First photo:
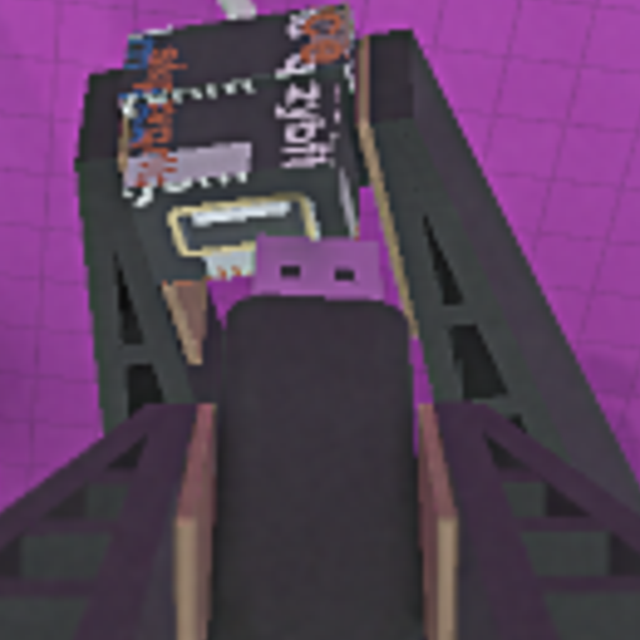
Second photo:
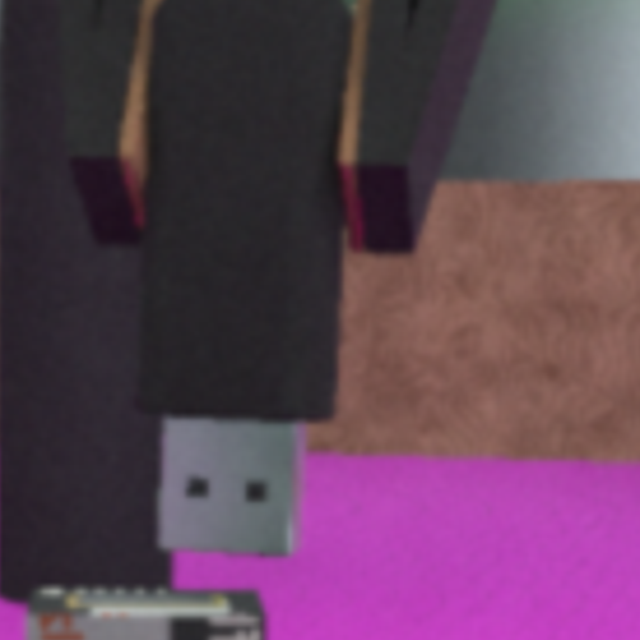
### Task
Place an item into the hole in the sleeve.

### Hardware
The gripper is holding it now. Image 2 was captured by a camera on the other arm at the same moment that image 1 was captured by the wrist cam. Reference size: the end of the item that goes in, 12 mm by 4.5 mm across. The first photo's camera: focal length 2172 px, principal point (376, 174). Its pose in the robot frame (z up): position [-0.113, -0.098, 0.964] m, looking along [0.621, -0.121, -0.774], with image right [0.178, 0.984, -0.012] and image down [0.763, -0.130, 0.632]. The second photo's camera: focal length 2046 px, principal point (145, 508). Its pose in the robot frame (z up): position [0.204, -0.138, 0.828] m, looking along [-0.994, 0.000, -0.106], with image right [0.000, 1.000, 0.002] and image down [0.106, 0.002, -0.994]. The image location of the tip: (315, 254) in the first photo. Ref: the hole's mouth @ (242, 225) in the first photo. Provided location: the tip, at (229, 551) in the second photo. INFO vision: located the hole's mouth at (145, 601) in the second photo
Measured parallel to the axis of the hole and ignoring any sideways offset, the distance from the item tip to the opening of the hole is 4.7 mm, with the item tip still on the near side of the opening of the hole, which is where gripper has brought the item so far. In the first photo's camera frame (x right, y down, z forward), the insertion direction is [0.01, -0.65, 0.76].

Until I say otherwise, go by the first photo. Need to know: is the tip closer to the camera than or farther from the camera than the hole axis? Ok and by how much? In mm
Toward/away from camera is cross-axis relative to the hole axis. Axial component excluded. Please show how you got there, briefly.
The first photo: tip at (315, 254), hole at (242, 225)
The second photo: tip at (229, 551), hole at (145, 601)
Let g be the gap along the axis, d the offset away from the first photo's camera, and s the offset to the right in the first photo
s ≈ 7.4 mm
In the first photo it looks 2.2 mm out along the axis: 0.67 g + 0.74 d - 0.02 s = 2.2
In the second photo it looks 4.5 mm out along the axis: 0.99 g - 0.17 d - 0.04 s = 4.5
Solving: g = 4.7 mm, d = -1.0 mm
Final answer: Closer, 1.0 mm
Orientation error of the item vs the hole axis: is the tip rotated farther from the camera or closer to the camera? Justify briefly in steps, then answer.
If it were straight, the item would be seen about 43° from end-on
It's seen about 39° from end-on
Its tail end leans 43 - 39 = 4° closer to the camera, so its tip points farther from the camera
Final answer: Farther
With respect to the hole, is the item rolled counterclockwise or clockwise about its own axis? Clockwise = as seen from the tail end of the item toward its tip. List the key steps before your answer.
Across its tip, its midline runs from (254, 250) to (377, 257)
Matched to the hole, that would run from (255, 263) to (376, 244)
So it's rolled about 15° clockwise
Final answer: Clockwise
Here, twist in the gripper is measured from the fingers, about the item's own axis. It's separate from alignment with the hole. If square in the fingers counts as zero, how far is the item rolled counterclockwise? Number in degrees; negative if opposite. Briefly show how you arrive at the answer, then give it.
Across its tip, its midline runs from (254, 250) to (377, 257)
Square in the fingers, that would run from (254, 254) to (377, 254)
So it's rolled about 4° clockwise
Final answer: -4
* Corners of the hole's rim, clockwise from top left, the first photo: (175, 214), (298, 198), (308, 235), (187, 251)
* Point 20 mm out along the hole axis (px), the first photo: (230, 369)
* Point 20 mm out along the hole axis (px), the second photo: (145, 380)
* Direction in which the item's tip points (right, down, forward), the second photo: [-0.04, 1.00, 0.07]
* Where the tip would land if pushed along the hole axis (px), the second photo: (229, 603)
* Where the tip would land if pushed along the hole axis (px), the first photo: (317, 222)
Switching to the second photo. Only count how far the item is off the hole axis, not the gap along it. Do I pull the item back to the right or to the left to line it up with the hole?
left
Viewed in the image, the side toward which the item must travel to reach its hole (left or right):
Left
